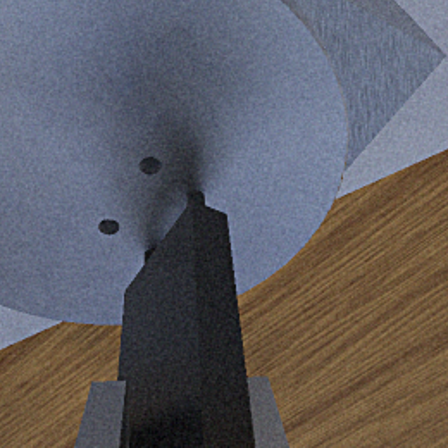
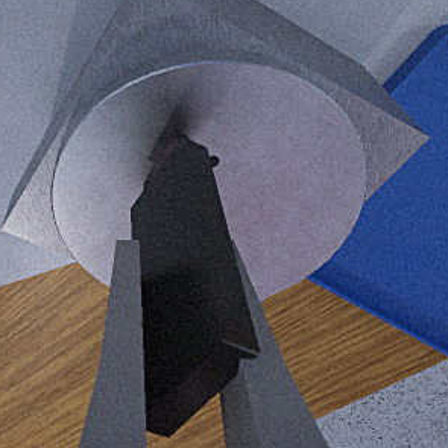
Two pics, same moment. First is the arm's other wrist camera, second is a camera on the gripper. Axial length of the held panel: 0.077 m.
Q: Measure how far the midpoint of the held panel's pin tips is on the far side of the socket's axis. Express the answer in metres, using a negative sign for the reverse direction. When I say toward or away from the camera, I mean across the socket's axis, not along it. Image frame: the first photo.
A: 0.0083
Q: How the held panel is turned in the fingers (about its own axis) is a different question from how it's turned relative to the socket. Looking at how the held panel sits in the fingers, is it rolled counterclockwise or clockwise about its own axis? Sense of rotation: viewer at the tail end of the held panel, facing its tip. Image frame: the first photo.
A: clockwise
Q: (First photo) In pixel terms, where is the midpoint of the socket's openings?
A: (129, 197)
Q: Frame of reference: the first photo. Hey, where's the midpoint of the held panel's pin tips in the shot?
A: (173, 225)
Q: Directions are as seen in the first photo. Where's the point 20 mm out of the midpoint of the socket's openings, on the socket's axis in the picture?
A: (122, 268)
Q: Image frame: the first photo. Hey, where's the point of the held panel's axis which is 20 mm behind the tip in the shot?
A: (174, 297)
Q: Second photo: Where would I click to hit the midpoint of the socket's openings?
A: (194, 183)
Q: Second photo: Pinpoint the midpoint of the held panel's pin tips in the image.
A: (165, 162)
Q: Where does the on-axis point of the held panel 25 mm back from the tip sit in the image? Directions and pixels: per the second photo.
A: (171, 213)
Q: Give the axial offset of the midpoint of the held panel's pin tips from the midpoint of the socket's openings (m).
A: 0.0002
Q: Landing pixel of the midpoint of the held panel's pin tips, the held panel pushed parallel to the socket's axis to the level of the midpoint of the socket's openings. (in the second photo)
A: (165, 162)
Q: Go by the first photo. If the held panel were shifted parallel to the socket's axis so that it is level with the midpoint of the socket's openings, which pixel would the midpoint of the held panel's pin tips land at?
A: (173, 224)
